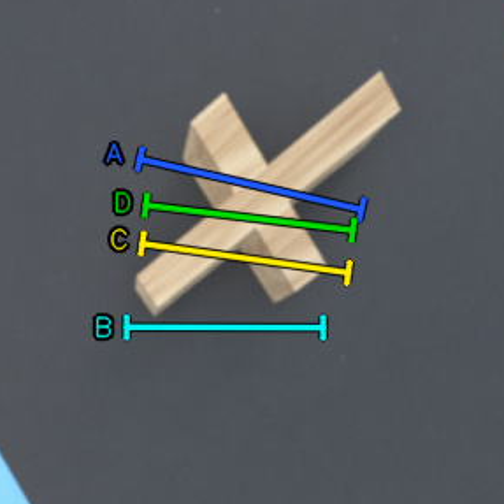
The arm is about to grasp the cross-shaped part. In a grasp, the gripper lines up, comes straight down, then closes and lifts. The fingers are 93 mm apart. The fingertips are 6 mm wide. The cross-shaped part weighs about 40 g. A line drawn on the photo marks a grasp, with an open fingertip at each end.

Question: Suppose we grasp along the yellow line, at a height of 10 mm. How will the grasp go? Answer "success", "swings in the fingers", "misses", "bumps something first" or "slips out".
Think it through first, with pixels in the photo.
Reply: Open fingertips: (142, 243) and (348, 272)
Way in: clear.
The fingers overlap it by 15 mm from their tips.
Width at the pads: 63 mm
Once gripped, the pads press on it about 25° from head-on.
Weight: about 40 g
Center of mass: (252, 210), 18 mm horizontally from the middle of where it's gripped
The pads can hold that.
Answer: success
